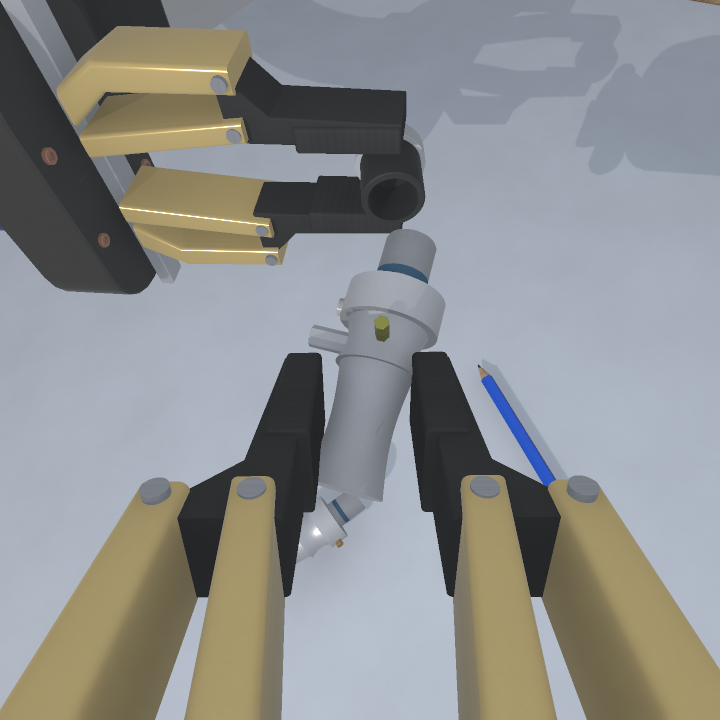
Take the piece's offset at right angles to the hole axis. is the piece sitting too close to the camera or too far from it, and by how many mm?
too close to the camera, 5.5 mm
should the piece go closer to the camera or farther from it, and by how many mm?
farther from the camera, 5.5 mm
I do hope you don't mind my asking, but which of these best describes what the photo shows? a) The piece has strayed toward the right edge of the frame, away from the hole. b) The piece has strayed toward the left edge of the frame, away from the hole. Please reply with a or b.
a
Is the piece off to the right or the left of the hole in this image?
The right
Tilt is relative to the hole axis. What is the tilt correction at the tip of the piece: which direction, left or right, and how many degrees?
Left, 18°
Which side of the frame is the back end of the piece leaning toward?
Left
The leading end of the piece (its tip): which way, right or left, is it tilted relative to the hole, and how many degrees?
Right, 18°
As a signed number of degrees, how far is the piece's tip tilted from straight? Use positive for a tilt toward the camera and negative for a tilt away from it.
+13°
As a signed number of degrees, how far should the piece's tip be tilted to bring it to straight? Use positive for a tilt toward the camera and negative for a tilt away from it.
-13°
